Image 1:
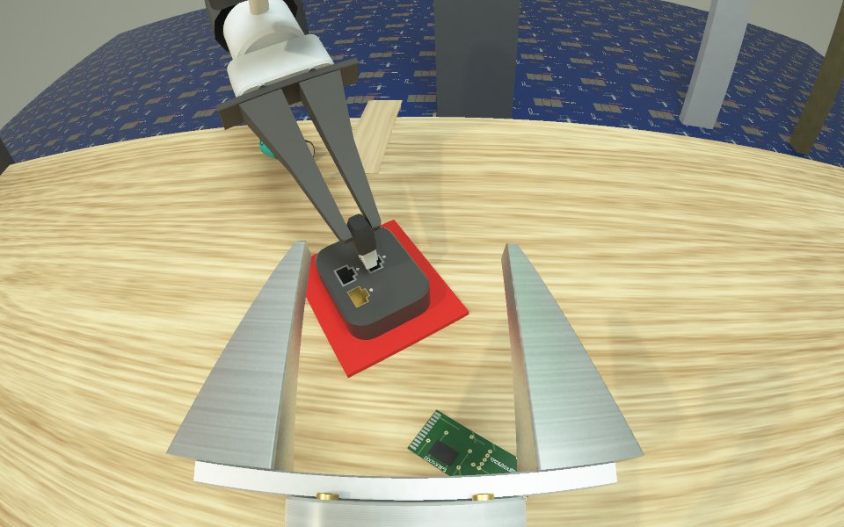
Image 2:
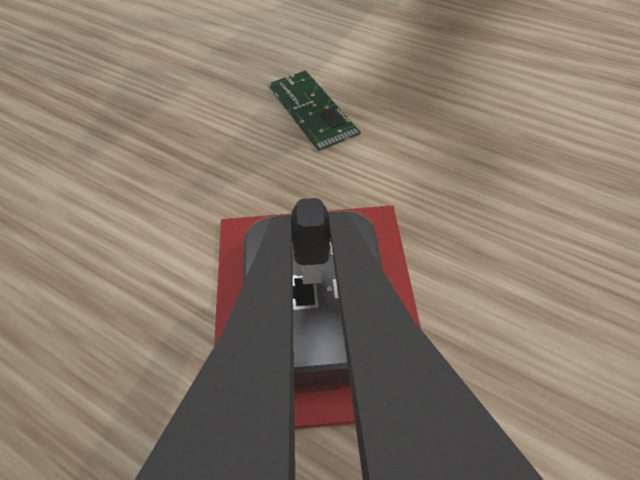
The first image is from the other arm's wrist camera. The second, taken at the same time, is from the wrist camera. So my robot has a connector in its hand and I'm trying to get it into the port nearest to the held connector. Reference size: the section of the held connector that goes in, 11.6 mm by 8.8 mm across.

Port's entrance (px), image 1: (371, 262)
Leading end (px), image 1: (368, 261)
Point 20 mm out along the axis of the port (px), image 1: (366, 240)
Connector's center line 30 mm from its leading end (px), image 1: (358, 225)
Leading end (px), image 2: (311, 270)
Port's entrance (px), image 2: (304, 291)
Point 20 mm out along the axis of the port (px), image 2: (301, 262)
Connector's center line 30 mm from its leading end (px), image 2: (310, 217)
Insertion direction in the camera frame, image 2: [0.03, 0.58, 0.81]
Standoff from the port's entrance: 7.7 mm
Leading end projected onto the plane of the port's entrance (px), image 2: (312, 280)
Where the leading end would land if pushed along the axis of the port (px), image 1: (369, 269)

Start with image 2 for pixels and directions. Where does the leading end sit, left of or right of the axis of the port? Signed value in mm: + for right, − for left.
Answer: 3.3

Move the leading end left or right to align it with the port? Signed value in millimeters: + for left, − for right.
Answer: 3.3

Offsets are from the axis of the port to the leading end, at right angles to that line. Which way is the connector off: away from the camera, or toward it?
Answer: away

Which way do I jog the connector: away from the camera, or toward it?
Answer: toward

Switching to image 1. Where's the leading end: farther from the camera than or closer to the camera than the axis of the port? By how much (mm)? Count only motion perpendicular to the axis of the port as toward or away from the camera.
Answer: Closer, 4.9 mm

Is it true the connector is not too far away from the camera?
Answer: Yes
